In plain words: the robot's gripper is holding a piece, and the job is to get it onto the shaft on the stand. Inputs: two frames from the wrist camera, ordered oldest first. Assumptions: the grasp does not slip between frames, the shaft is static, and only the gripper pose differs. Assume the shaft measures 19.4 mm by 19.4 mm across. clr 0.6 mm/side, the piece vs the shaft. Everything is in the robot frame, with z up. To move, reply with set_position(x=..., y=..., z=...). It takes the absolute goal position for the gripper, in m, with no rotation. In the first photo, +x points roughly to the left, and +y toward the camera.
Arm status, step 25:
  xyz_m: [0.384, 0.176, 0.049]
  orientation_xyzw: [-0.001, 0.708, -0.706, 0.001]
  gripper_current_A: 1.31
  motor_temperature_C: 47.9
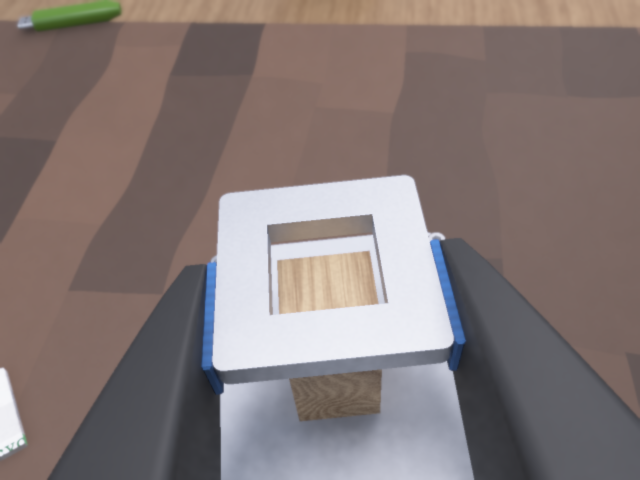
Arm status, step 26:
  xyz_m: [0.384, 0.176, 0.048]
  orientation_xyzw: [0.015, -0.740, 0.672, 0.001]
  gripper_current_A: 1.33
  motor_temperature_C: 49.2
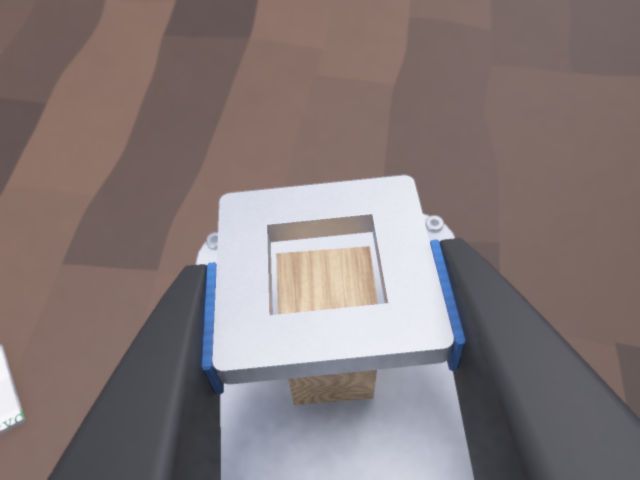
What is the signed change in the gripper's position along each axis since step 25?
[0.000, 0.000, -0.001]
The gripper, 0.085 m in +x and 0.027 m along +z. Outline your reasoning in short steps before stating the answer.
Now at [0.384, 0.176, 0.048]
Move by [0.085, 0.000, 0.027]
x: 0.384 + 0.085 = 0.469
y: 0.176 + 0.000 = 0.176
z: 0.048 + 0.027 = 0.075
Final answer: set_position(x=0.469, y=0.176, z=0.075)
